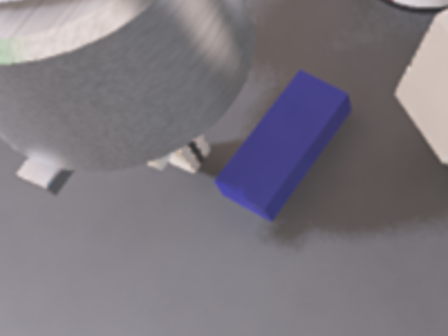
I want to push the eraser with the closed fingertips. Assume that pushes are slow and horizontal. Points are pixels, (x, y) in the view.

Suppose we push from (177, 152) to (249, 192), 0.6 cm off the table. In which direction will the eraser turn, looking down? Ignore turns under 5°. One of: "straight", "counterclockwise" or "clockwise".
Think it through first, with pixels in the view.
In the view, it goes mostly right.
The center of mass is at (286, 144).
The push's line passes below the center of mass.
Pushing right, below the center of mass, turns it counterclockwise.
Answer: counterclockwise
